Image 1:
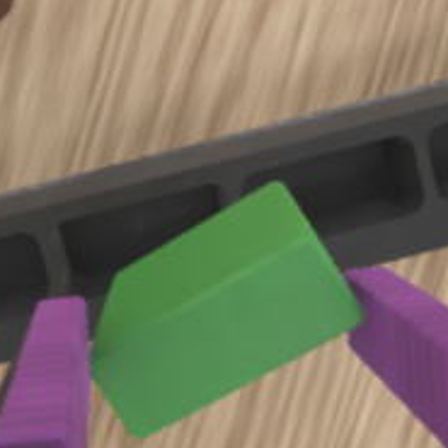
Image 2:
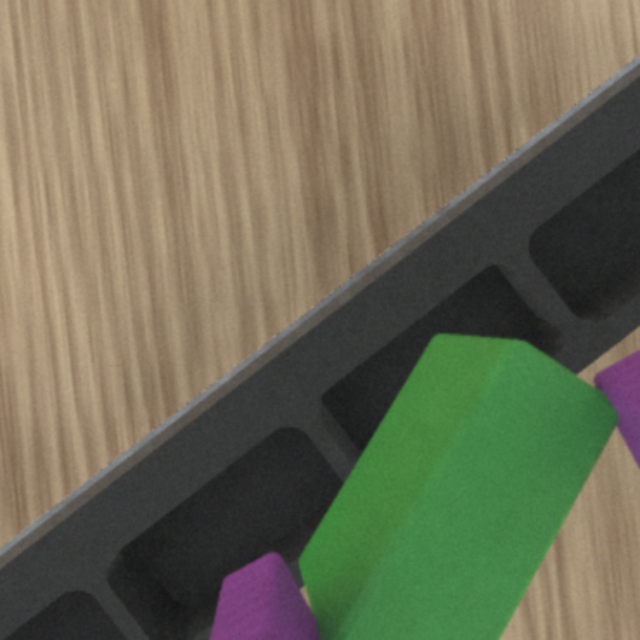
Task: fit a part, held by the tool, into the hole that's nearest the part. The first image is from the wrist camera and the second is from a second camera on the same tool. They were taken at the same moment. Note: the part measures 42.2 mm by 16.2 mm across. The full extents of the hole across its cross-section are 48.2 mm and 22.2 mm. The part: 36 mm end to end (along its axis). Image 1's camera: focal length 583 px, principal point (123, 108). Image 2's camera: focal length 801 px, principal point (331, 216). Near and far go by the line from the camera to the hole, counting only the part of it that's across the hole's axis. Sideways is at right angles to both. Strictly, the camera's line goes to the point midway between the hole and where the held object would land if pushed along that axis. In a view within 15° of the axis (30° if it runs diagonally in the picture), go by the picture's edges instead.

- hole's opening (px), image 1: (146, 242)
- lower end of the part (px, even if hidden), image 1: (213, 258)
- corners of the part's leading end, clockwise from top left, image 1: (116, 277), (277, 182), (314, 239), (152, 331)
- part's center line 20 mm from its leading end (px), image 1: (216, 299)
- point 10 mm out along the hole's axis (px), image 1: (149, 254)
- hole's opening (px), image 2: (440, 374)
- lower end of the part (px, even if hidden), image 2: (410, 471)
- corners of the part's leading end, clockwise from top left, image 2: (438, 336), (513, 385), (380, 614), (301, 563)
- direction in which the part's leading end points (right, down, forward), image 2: [-0.13, 0.12, 0.98]
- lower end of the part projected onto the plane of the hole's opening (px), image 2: (395, 424)
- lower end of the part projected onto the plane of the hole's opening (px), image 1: (191, 222)
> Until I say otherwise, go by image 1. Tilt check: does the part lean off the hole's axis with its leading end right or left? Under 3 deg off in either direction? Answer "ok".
right
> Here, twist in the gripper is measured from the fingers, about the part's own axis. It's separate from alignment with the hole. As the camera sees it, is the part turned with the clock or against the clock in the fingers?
against
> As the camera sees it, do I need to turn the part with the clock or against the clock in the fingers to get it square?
with
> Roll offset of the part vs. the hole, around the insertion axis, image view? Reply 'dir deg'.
ccw 19
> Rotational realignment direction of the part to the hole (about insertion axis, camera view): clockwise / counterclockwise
clockwise
